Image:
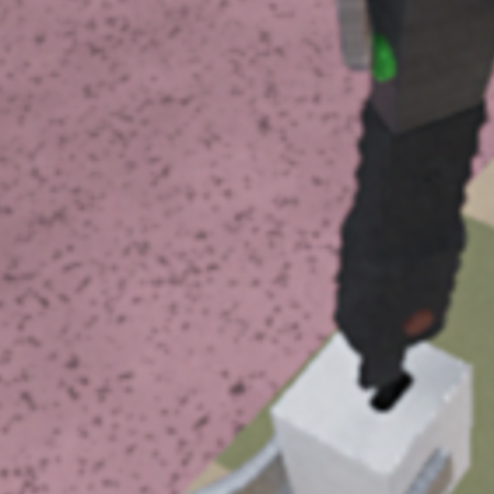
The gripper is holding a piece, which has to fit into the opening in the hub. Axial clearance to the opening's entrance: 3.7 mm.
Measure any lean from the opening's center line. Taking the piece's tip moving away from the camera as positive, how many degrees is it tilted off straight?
7°

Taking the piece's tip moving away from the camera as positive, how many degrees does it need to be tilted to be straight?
-7°

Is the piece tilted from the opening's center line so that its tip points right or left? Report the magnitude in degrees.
Left, 8°

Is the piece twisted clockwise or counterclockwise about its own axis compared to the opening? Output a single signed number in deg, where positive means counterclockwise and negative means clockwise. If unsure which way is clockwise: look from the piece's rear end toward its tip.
-26

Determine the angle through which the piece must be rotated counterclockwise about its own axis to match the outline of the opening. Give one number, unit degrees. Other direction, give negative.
26
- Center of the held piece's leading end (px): (379, 377)
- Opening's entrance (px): (391, 390)
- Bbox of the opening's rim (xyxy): [369, 369, 413, 412]
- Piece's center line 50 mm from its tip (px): (412, 184)
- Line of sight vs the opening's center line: 36°
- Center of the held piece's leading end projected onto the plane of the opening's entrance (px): (381, 390)
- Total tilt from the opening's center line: 11°
